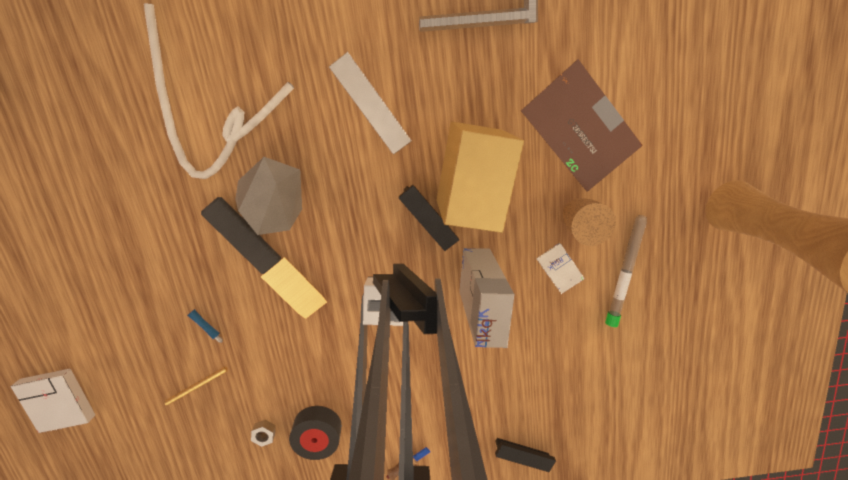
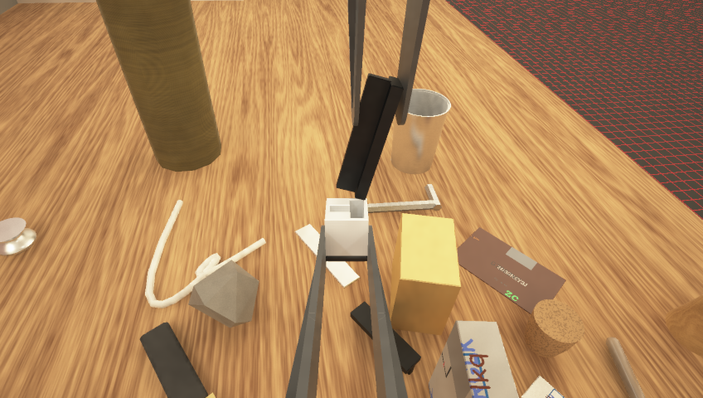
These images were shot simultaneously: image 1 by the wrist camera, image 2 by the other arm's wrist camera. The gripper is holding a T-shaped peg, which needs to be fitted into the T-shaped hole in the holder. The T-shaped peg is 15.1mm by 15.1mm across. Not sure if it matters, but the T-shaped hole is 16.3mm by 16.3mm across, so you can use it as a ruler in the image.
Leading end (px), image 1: (387, 278)
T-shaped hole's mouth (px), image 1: (383, 305)
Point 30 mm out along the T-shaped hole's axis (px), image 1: (379, 323)
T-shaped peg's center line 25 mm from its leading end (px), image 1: (399, 292)
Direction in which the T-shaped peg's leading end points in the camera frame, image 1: [-0.27, -0.15, 0.95]
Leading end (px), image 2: (350, 189)
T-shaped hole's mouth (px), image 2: (346, 208)
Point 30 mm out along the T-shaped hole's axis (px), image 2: (346, 149)
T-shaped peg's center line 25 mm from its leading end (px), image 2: (364, 145)
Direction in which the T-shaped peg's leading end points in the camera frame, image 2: [-0.25, 0.82, 0.52]
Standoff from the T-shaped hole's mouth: 2.3 mm
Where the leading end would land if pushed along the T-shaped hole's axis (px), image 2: (350, 193)
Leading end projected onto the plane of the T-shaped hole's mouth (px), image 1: (388, 277)
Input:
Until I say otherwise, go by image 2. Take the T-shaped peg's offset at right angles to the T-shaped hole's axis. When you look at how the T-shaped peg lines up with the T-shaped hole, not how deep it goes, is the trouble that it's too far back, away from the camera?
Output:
Yes
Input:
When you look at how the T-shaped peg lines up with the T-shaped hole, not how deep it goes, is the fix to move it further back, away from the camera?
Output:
No
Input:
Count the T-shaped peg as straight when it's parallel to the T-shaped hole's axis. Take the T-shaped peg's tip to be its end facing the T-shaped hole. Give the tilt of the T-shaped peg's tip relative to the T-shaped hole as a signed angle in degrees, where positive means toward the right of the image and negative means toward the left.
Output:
-15°
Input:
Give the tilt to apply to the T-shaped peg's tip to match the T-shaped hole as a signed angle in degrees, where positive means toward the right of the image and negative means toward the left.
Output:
+15°
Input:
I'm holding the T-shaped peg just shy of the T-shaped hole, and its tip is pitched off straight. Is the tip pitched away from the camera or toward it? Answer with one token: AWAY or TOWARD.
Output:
AWAY
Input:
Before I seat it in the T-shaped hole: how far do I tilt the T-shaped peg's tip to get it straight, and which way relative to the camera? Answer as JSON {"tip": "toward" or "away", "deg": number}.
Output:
{"tip": "toward", "deg": 3}
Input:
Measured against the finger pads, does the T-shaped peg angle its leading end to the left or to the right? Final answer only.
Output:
Left
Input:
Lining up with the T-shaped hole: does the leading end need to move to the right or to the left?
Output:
Left
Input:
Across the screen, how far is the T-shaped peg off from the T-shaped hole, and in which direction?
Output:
1.9 mm to the right
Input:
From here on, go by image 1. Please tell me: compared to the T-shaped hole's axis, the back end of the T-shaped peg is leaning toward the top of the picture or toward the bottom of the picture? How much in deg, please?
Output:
3 deg down
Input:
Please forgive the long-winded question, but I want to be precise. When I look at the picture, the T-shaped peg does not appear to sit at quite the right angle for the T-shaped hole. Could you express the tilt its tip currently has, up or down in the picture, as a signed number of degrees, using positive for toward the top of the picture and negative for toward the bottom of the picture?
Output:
+3°
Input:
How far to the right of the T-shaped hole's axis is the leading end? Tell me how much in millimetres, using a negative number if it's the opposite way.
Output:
2.4
